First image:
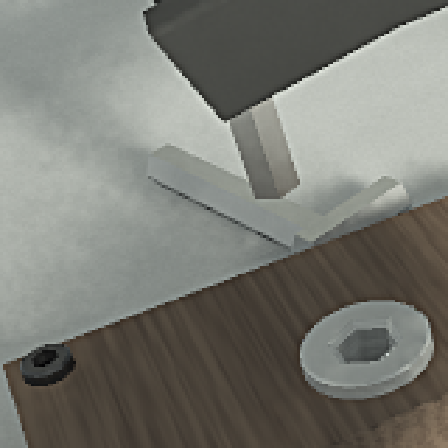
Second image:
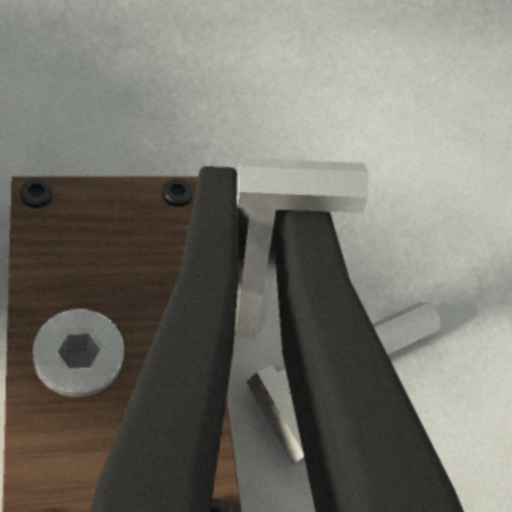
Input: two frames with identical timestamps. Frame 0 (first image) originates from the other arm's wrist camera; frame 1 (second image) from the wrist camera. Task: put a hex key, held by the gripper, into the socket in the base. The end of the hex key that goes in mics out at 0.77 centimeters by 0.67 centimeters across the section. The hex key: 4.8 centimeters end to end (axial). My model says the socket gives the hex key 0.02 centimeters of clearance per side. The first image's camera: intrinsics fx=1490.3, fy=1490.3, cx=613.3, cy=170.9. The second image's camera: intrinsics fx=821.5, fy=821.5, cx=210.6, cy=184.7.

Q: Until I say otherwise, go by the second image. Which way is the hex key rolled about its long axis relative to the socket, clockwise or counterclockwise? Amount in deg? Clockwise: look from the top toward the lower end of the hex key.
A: clockwise, 9°
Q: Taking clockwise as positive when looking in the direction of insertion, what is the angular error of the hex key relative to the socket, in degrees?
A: 9°
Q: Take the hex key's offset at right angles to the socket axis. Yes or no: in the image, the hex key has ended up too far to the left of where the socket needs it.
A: No
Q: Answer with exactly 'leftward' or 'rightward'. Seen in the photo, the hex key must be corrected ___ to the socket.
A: leftward
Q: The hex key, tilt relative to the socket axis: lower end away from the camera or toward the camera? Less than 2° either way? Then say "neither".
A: neither
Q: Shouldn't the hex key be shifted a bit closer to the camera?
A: Yes
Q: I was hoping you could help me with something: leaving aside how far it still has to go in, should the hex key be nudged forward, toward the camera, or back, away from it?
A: forward
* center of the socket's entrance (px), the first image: [365, 340]
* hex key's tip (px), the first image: [275, 185]
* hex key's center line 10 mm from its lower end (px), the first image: [258, 133]
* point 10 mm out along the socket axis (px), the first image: [350, 280]
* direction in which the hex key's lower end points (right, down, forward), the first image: [0.10, 0.75, 0.66]
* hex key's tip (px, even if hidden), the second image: [245, 324]
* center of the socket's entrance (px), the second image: [79, 348]
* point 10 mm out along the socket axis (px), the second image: [80, 326]
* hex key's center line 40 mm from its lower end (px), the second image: [261, 198]
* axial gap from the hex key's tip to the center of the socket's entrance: 7.6 mm
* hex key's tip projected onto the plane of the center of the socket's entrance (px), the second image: [238, 340]
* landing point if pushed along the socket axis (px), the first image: [287, 227]
